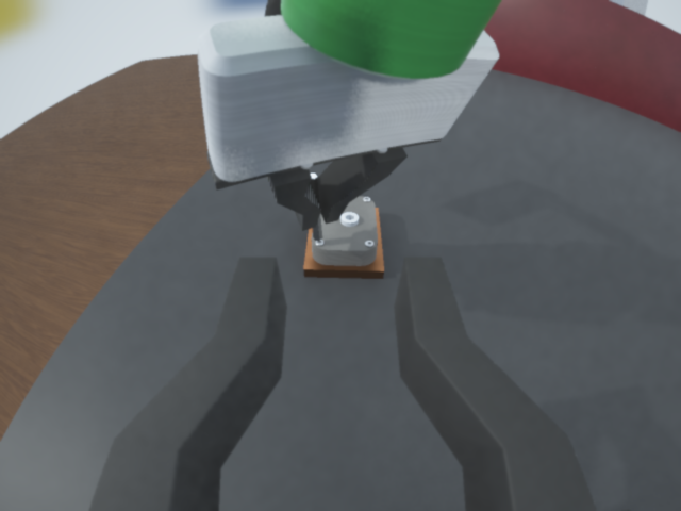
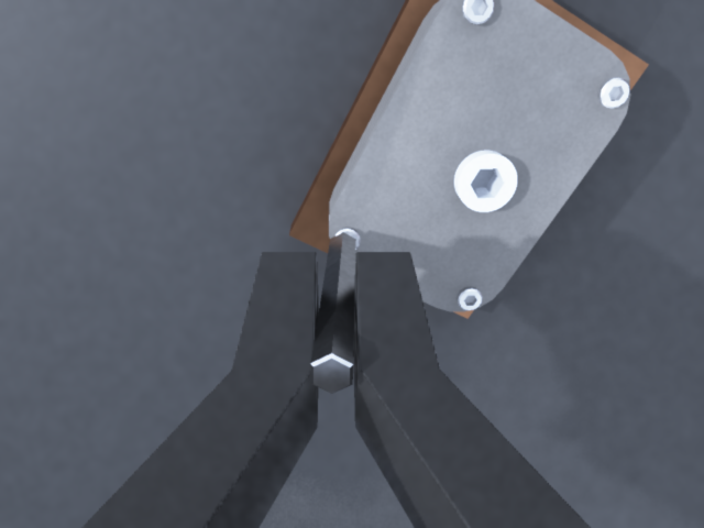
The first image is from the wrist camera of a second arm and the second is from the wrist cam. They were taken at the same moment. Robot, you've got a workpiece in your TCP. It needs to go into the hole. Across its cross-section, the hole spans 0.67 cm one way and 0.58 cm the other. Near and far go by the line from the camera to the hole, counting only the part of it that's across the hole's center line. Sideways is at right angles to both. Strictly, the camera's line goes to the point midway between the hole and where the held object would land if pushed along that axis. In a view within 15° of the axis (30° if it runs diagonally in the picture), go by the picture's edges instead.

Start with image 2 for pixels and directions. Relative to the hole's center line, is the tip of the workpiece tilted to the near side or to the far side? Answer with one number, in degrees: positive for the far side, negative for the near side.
2
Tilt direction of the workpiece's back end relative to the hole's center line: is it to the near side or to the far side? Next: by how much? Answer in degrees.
Near side, 2 degrees
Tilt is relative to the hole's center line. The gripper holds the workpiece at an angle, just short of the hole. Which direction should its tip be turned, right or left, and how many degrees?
Left, 2 degrees
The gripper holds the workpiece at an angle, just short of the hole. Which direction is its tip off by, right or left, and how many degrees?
Right, 2 degrees
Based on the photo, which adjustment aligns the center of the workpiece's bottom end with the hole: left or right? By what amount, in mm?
Right, 30 mm
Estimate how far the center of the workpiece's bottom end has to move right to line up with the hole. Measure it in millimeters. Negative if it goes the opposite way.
30
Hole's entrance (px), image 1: (349, 217)
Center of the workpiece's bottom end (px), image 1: (318, 238)
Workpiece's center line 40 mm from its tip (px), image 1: (312, 180)
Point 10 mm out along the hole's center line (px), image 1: (350, 204)
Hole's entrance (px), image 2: (487, 183)
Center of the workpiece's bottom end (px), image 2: (343, 245)
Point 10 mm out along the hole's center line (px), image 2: (503, 199)
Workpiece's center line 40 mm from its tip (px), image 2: (332, 361)
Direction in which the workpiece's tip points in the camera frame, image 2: [0.02, -0.40, 0.92]
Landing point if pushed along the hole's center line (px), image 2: (343, 242)
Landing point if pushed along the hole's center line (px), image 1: (318, 240)
